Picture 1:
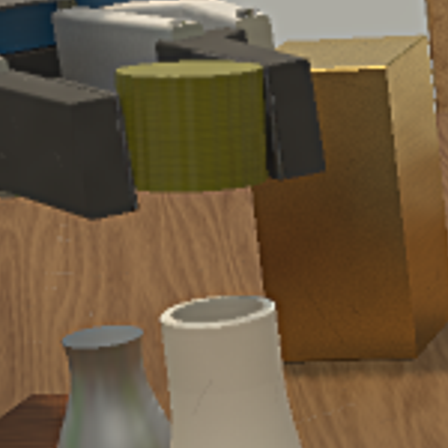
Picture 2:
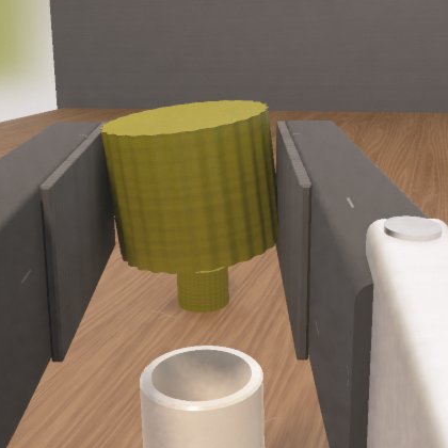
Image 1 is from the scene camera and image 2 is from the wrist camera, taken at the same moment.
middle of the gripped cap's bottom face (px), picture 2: (201, 240)
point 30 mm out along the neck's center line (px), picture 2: (195, 212)
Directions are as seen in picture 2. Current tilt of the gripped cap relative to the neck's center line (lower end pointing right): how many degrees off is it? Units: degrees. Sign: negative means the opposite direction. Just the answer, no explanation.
5.6
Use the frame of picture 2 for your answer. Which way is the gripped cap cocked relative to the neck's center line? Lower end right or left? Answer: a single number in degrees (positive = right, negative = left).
5.6
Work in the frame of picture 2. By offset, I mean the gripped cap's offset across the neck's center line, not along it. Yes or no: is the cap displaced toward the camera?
Yes
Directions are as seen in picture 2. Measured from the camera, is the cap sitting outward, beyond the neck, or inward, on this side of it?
Inward
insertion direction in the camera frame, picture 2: [0.03, 0.99, 0.17]
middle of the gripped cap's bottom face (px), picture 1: (194, 182)
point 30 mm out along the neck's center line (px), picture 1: (198, 159)
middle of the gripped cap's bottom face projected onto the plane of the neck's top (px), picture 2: (206, 377)
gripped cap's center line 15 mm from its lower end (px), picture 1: (190, 104)
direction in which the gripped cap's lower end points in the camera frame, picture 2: [0.12, 0.97, 0.21]
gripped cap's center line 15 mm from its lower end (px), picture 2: (190, 155)
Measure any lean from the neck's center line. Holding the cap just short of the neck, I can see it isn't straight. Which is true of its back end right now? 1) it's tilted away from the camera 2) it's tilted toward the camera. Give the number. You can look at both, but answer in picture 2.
2
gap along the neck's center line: 25 mm
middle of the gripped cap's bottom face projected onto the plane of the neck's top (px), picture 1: (210, 309)
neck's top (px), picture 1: (217, 309)
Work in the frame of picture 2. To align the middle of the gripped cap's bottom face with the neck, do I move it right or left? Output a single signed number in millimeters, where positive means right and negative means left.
-1
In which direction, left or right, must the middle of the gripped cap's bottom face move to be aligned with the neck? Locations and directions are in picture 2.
left
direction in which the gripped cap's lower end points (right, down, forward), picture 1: [0.01, 0.98, 0.21]
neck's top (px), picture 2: (201, 373)
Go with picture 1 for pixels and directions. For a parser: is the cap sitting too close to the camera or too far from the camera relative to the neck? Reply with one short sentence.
It is too far from the camera.
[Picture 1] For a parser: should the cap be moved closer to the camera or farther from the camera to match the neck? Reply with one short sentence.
It should be moved closer to the camera.
